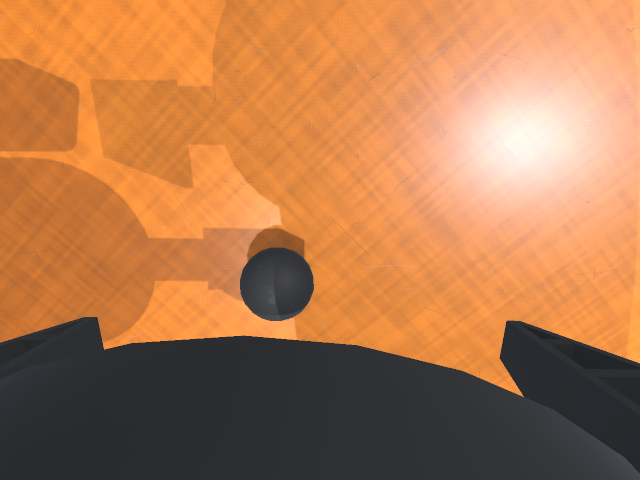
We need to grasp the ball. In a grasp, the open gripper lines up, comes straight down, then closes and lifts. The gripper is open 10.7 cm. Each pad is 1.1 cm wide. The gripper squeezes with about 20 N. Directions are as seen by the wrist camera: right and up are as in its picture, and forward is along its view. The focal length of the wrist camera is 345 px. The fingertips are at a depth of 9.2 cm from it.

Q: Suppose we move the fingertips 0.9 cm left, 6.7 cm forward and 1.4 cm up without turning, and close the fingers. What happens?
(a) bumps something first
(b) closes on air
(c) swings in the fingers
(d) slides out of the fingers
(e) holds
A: e

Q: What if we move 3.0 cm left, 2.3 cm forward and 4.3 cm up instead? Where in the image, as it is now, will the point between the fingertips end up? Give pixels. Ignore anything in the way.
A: (215, 188)

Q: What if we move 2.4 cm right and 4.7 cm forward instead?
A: (368, 304)
